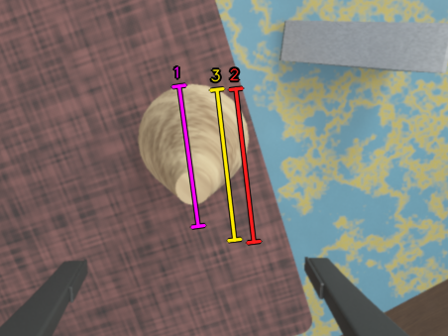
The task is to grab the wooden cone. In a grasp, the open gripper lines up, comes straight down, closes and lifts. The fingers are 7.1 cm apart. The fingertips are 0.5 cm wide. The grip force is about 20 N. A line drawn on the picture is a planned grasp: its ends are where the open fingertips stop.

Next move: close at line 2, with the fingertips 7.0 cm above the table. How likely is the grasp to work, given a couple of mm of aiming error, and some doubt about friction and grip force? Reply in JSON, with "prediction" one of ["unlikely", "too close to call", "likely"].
{"prediction": "unlikely"}
